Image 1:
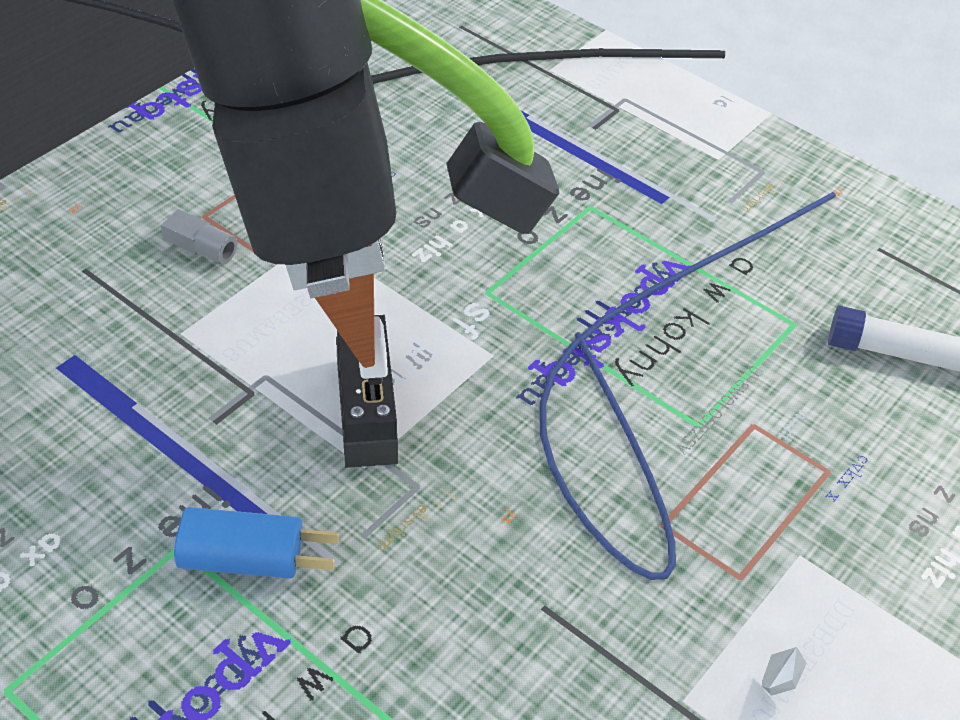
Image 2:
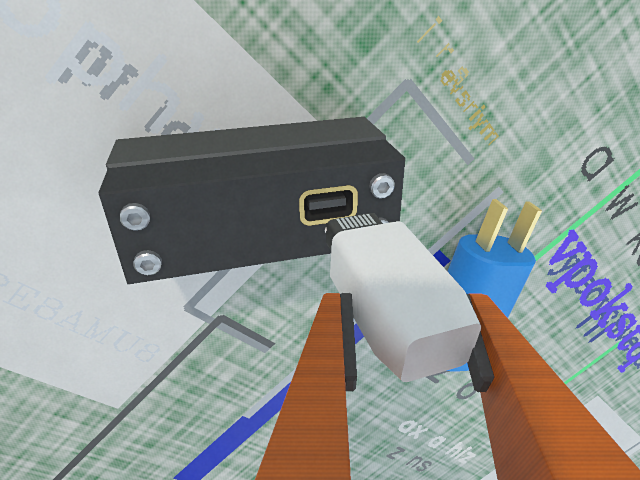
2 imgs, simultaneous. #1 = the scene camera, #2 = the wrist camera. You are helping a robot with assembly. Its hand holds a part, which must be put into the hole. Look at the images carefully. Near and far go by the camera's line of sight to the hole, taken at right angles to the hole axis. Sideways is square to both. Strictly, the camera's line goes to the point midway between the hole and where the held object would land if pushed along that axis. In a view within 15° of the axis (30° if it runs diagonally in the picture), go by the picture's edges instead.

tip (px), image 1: [374, 374]
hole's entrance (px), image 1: [372, 390]
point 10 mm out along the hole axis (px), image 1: [372, 375]
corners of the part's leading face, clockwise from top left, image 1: [367, 365], [381, 364], [382, 384], [368, 385]
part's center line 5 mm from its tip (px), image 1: [374, 367]
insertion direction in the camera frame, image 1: [-0.05, 0.66, 0.75]
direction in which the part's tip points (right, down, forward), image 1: [0.00, 0.58, 0.82]
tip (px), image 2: [350, 228]
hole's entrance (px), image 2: [328, 205]
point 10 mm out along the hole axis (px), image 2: [341, 228]
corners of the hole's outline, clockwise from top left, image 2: [303, 195], [353, 188], [352, 215], [304, 222]
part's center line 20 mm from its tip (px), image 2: [398, 294]
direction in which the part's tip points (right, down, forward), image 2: [-0.34, -0.56, 0.76]
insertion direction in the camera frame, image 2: [-0.24, -0.52, 0.82]
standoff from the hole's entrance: 12.0 mm
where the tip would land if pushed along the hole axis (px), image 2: [334, 201]
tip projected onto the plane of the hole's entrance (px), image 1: [375, 392]
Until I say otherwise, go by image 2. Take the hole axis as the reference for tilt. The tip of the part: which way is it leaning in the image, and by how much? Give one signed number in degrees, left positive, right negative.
3.4°
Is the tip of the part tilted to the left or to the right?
The tip is tilted to the left.
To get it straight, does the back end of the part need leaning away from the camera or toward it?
Toward the camera
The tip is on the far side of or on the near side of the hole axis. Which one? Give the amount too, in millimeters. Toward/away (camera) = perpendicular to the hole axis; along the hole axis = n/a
0.3 mm to the near side
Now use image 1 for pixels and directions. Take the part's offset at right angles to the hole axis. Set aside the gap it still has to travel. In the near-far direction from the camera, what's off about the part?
It's too near the camera.
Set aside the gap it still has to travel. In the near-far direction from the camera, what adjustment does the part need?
Move it farther from the camera.
